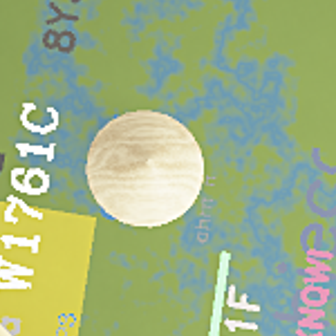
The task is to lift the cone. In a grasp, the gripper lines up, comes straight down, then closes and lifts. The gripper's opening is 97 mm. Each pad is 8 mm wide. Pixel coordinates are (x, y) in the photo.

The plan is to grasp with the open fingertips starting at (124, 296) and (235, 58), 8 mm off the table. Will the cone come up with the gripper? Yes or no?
No
